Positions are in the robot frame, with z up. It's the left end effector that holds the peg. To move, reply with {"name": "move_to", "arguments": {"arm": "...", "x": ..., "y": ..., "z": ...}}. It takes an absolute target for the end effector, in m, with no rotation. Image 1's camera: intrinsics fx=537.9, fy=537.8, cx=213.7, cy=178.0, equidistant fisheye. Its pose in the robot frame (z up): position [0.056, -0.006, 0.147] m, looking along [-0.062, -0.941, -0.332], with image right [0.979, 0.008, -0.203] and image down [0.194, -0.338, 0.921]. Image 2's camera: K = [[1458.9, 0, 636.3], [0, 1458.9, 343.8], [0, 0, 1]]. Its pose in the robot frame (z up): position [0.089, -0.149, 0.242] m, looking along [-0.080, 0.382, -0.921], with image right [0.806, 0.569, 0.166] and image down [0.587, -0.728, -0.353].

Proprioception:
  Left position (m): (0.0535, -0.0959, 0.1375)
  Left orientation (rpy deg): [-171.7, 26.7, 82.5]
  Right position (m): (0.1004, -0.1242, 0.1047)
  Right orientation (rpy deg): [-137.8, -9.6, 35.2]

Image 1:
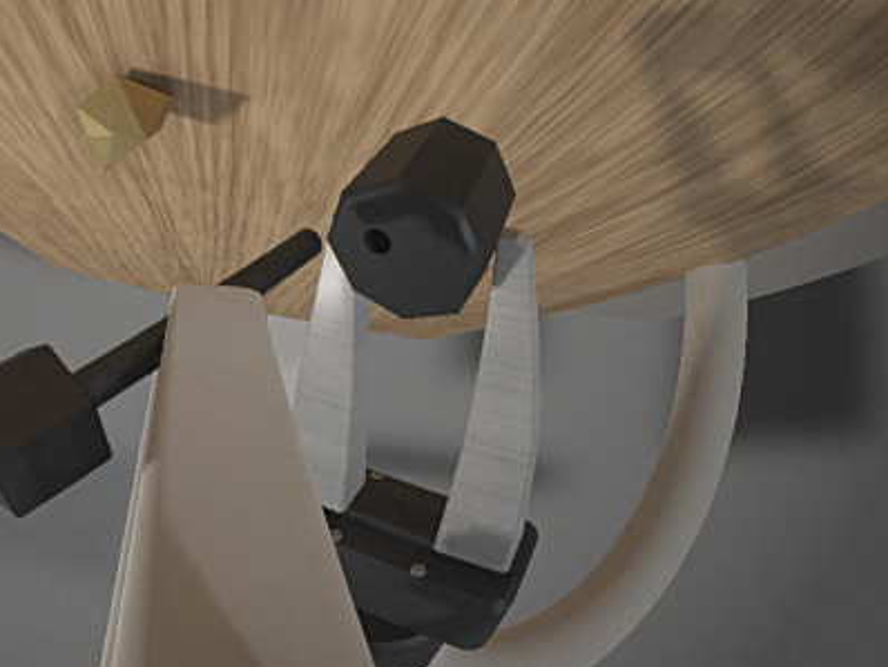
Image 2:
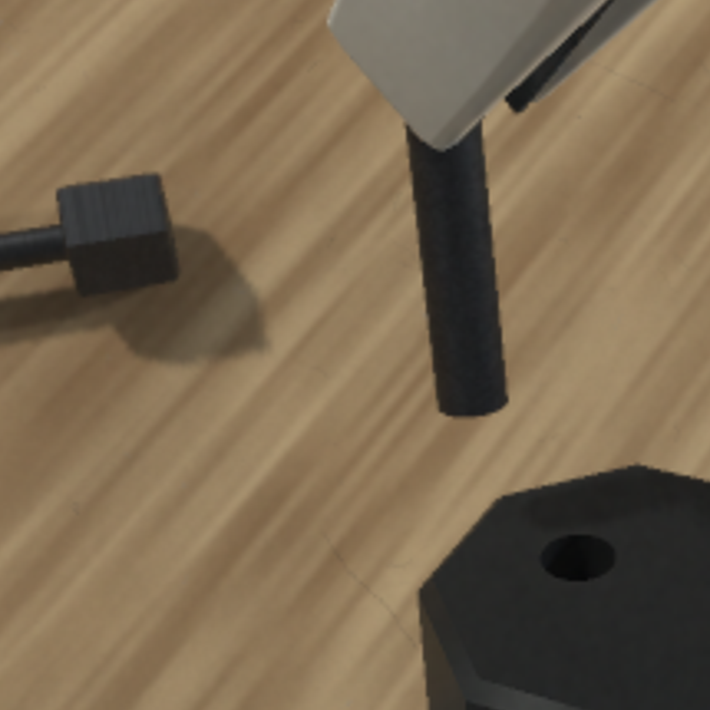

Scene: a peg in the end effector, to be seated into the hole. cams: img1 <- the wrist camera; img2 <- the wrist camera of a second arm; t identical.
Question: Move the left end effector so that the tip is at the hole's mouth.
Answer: {"name": "move_to", "arguments": {"arm": "left", "x": 0.0690, "y": -0.1003, "z": 0.1335}}
